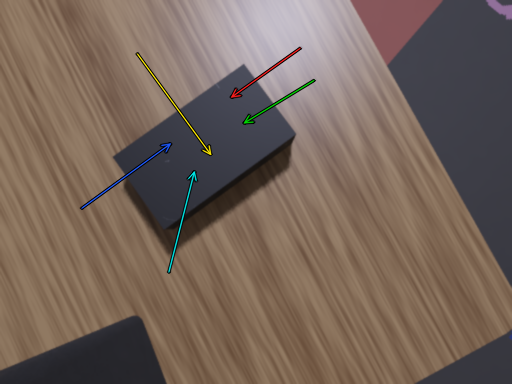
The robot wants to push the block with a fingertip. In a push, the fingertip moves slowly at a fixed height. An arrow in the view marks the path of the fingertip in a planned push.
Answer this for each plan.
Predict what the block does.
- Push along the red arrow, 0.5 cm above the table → It slides, and turns counterclockwise by about 5° (seen from above).
